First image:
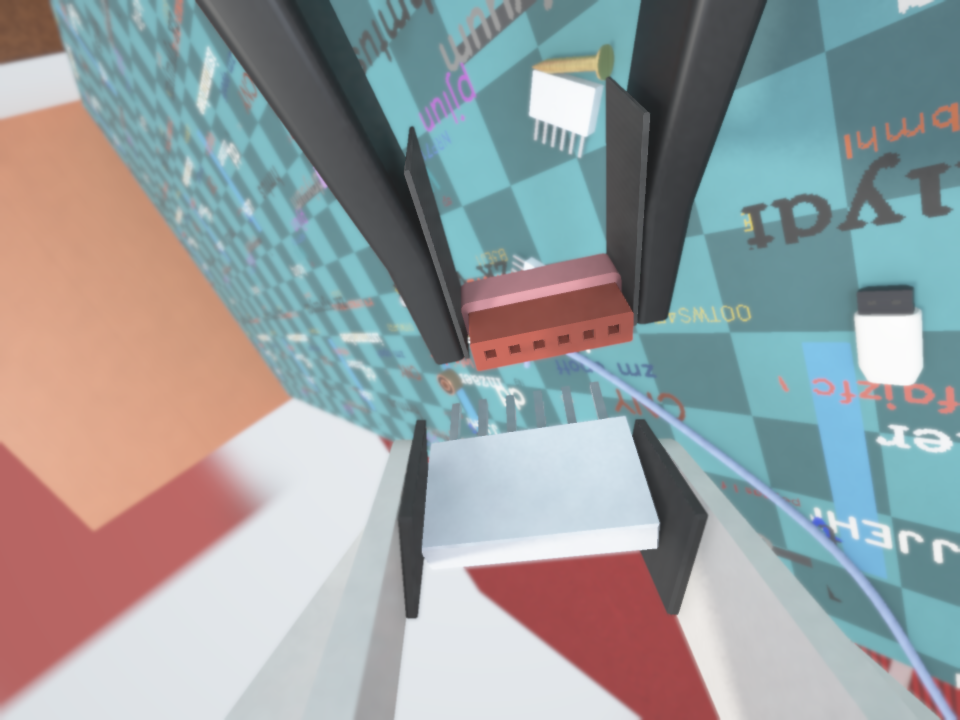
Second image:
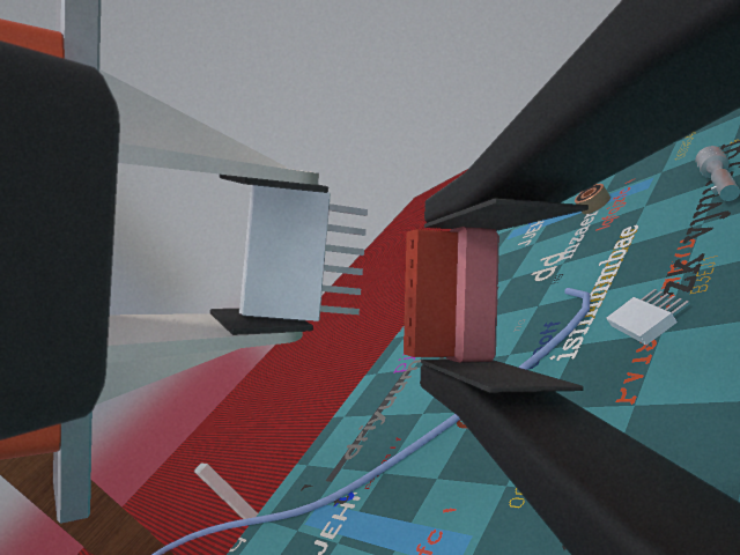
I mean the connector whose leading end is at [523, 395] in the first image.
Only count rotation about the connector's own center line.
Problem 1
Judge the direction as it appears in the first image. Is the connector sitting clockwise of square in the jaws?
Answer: No
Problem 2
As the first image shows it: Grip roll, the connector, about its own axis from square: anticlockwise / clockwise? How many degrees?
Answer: 14° anticlockwise
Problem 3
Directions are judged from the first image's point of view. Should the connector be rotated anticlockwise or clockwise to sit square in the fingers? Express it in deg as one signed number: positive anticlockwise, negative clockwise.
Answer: -14
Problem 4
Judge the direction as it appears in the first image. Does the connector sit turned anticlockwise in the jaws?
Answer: Yes
